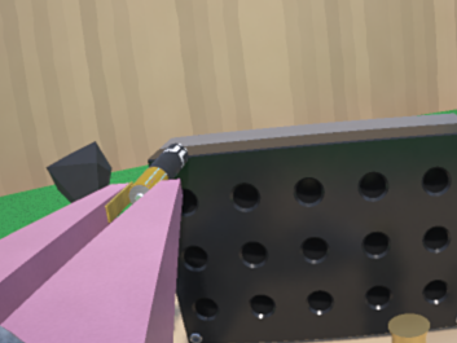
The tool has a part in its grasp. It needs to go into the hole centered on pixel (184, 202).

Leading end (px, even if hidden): [177, 154]
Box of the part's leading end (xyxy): [166, 143, 188, 165]
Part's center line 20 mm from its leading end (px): [162, 171]
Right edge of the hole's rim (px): [196, 202]
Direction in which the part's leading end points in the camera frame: [0.05, -0.41, 0.91]
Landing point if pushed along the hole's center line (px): [178, 153]
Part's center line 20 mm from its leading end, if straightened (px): [164, 168]

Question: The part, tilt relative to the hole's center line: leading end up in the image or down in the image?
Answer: Up

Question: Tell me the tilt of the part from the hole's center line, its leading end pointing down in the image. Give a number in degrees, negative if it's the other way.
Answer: -5

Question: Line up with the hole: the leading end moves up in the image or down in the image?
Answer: Down
